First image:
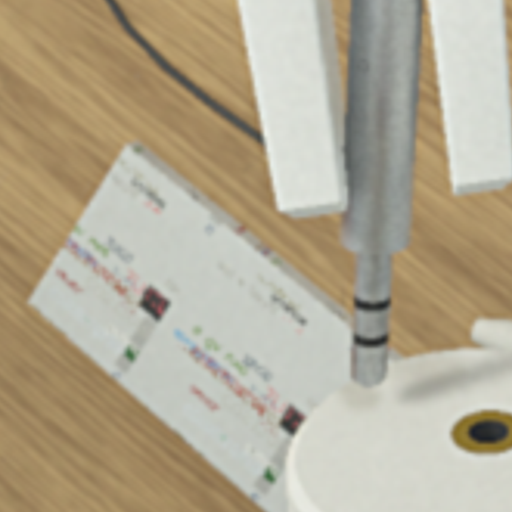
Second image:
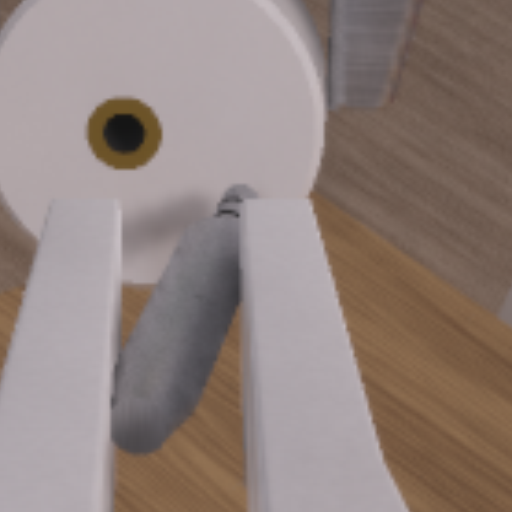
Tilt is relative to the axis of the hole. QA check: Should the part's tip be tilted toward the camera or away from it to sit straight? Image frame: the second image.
The tip should be tilted 3° away from the camera.
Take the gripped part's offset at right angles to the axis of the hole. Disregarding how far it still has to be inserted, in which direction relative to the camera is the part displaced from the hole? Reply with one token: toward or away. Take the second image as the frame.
away
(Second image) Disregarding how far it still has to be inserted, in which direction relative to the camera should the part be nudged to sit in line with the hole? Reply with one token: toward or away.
toward
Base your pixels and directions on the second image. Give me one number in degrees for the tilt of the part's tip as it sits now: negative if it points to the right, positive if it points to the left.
-5°
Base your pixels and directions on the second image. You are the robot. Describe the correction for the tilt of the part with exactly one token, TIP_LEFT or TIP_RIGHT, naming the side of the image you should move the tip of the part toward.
TIP_LEFT
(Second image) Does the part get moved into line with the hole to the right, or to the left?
left
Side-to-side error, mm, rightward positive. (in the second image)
12.1 mm
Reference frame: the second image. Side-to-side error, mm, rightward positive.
12.1 mm
